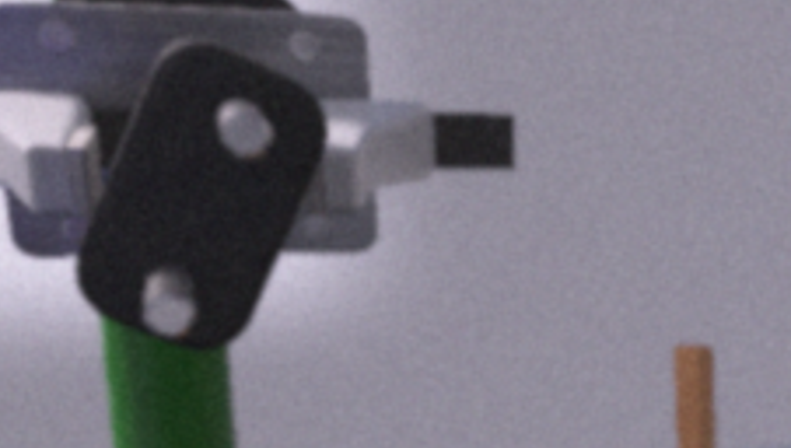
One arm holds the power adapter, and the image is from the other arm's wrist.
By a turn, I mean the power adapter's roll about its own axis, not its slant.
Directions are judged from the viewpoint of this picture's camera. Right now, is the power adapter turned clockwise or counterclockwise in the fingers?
Clockwise
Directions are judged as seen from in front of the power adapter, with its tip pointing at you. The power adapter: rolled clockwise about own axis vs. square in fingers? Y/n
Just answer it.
Yes
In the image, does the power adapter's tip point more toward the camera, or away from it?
Toward
